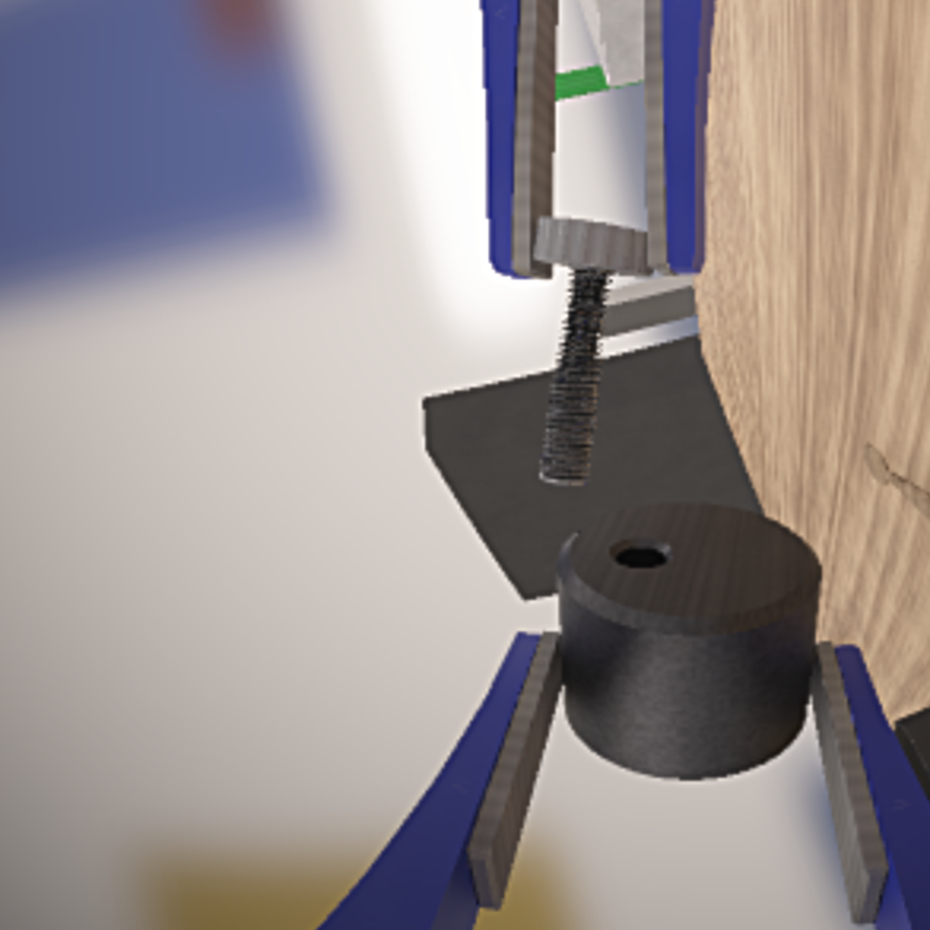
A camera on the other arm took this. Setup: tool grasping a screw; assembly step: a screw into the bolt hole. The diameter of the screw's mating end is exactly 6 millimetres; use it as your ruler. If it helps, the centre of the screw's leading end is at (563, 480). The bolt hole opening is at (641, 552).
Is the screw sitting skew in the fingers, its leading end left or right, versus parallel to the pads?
left
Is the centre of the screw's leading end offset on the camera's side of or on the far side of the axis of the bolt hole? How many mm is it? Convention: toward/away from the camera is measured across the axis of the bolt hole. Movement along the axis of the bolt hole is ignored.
1.2 mm to the camera's side
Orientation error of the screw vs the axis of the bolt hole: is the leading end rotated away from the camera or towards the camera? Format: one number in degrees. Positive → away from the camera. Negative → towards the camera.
-13
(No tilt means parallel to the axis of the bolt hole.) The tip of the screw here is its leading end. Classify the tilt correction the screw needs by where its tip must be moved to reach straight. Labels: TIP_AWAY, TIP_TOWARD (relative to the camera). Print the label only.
TIP_AWAY
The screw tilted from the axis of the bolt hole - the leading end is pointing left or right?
left
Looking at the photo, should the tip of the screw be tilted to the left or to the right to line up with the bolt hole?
To the right.
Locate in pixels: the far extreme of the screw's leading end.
(563, 475)
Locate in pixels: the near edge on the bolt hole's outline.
(642, 565)
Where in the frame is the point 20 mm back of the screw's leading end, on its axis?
(585, 315)
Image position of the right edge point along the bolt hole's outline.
(666, 552)
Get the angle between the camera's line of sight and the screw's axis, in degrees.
79
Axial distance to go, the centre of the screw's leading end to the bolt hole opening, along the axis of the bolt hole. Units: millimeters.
10.6 mm
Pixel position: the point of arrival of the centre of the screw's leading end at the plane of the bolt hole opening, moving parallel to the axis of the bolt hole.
(565, 556)
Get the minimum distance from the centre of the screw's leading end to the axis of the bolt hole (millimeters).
9.4
